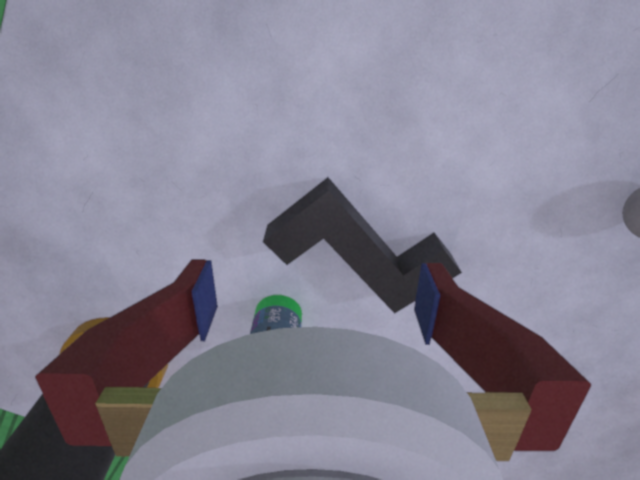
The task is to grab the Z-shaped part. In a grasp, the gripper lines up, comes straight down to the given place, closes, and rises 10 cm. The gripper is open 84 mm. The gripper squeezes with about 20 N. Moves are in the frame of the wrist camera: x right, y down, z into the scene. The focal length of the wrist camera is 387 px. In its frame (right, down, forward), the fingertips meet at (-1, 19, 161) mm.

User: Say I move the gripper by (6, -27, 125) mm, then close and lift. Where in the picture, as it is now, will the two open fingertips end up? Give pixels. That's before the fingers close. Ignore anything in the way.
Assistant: (268, 227) and (382, 229)

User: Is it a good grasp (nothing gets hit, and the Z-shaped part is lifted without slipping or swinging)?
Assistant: No.
